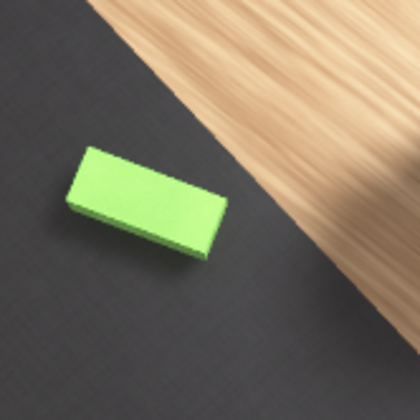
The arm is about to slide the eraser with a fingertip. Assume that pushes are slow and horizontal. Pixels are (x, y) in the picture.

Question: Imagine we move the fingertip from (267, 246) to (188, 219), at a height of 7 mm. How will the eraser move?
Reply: It slides along with almost no turn.
